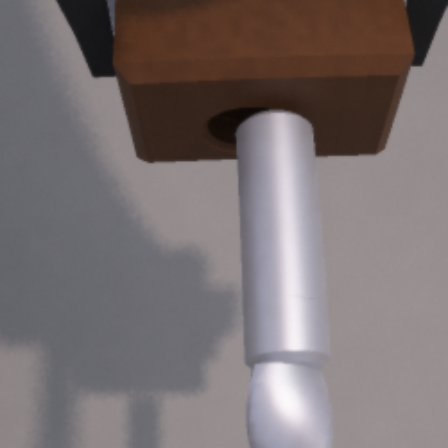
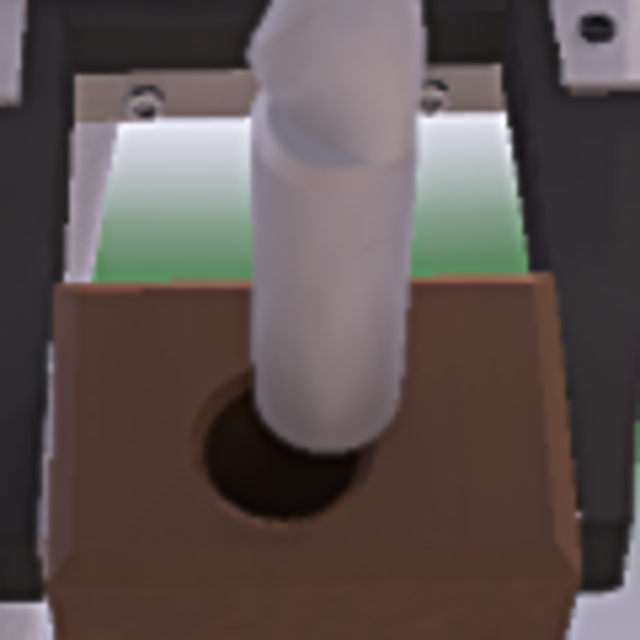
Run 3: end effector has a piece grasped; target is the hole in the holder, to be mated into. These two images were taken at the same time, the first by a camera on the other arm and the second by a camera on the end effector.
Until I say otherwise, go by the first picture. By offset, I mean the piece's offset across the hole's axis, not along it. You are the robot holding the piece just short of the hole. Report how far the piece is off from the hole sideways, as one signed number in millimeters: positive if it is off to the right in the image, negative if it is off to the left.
+4.2 mm
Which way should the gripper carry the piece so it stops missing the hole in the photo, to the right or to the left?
It should carry it to the left.
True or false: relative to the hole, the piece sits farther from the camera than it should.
False
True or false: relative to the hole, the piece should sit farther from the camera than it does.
True
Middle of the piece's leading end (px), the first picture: (273,125)
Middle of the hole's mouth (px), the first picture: (248,131)
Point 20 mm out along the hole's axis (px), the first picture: (254,242)
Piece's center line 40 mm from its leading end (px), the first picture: (287,367)
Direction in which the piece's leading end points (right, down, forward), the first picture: [0.01, -0.93, 0.38]
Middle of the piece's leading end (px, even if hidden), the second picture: (327,395)
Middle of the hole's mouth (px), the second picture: (282,444)
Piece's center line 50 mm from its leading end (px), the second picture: (336,28)
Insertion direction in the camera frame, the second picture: [0.12, 0.52, 0.85]
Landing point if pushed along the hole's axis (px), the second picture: (327,403)
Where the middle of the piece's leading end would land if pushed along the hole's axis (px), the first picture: (273,118)
